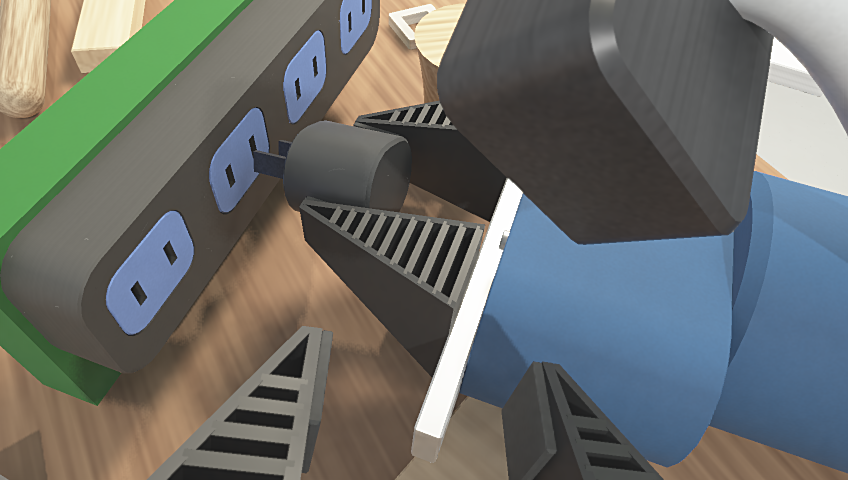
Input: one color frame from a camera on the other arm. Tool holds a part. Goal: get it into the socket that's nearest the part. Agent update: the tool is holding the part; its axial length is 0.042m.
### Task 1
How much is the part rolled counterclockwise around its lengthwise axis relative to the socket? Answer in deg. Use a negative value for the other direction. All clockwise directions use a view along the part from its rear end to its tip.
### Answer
-25
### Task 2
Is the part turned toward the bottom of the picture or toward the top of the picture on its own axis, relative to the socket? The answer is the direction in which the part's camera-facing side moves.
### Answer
up
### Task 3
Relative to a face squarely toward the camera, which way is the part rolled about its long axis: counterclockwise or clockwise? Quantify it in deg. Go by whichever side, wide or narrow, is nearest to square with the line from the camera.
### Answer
counterclockwise, 23°
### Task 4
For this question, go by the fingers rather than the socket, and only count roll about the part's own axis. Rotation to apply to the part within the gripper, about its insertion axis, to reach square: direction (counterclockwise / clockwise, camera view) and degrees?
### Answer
counterclockwise, 25°
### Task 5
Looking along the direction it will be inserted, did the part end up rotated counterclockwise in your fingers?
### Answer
No
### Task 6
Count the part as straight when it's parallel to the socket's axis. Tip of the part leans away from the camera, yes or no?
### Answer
Yes
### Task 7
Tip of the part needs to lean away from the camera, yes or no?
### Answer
No
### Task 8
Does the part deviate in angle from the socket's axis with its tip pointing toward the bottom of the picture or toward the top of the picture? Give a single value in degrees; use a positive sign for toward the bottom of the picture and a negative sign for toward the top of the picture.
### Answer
3
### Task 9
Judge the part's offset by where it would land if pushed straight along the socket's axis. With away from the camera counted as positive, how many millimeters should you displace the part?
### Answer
-10.8 mm
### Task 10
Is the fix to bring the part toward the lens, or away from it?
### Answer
Toward the lens, 10.8 mm.
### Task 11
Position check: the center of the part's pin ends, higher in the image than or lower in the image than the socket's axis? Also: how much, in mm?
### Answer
higher, 3.8 mm
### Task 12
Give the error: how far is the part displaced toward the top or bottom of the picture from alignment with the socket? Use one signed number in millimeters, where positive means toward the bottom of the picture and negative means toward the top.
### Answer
-3.8 mm
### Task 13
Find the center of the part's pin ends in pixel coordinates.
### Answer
(267, 155)
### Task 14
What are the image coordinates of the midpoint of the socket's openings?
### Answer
(242, 161)
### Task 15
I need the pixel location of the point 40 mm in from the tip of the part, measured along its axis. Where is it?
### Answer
(387, 183)
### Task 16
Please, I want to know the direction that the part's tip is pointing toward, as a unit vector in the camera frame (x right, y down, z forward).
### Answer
[-0.93, -0.24, 0.29]
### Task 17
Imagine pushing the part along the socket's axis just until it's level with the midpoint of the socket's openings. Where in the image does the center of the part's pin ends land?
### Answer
(262, 153)
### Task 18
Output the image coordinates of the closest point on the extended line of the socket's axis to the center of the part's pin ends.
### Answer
(247, 162)
